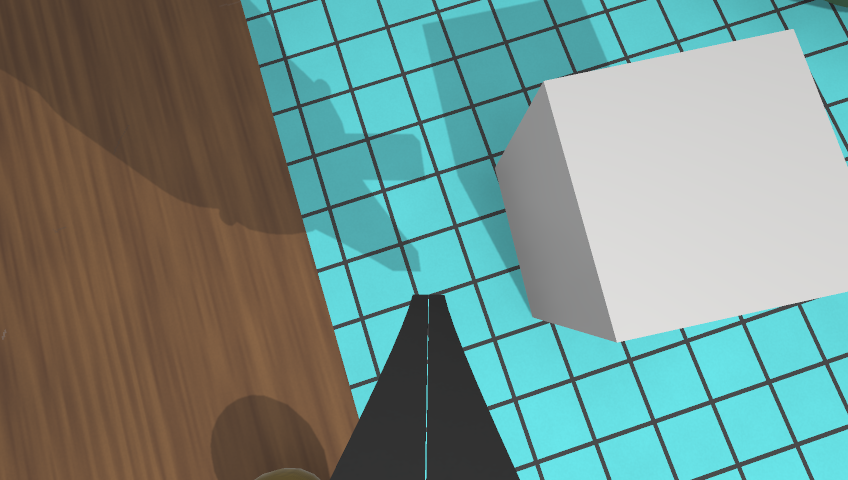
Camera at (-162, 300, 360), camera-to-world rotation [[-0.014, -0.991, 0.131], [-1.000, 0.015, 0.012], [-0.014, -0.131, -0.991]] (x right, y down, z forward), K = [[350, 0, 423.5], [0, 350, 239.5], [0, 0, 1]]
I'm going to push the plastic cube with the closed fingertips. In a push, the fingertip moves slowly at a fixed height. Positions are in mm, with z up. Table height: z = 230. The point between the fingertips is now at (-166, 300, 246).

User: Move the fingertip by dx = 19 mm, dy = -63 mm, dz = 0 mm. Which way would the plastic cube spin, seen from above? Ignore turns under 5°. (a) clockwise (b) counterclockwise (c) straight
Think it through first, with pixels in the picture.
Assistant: The push goes from (428, 301) to (620, 239).
In the picture, it goes mostly right.
The center of mass is at (632, 207). Projected to the push's height, it's at (609, 215).
The push's line passes below the center of mass.
Pushing right, below the center of mass, turns it counterclockwise.
Answer: b

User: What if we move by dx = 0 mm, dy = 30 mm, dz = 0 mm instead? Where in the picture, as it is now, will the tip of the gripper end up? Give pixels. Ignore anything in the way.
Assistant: (335, 302)

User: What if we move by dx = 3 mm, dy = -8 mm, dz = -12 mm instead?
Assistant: (451, 291)
